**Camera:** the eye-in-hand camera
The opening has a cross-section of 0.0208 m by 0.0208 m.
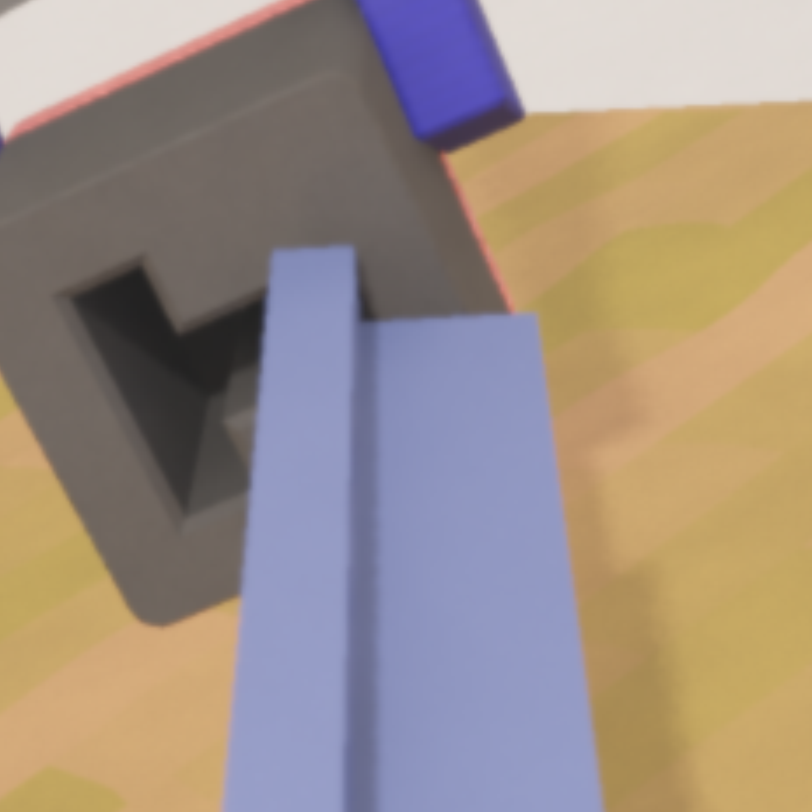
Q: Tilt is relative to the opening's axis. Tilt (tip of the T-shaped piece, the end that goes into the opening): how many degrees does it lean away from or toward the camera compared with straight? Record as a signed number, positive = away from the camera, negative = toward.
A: -3°
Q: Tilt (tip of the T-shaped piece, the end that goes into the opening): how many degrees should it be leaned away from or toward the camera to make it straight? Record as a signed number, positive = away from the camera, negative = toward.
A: 3°
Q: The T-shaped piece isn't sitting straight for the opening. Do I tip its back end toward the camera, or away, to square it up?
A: Toward
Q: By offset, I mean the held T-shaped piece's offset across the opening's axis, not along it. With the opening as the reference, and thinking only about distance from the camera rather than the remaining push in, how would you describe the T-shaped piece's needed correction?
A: Further from the camera
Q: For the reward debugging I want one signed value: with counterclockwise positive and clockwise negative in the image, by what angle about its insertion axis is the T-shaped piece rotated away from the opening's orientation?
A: -21°
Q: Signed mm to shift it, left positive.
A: 13.6 mm
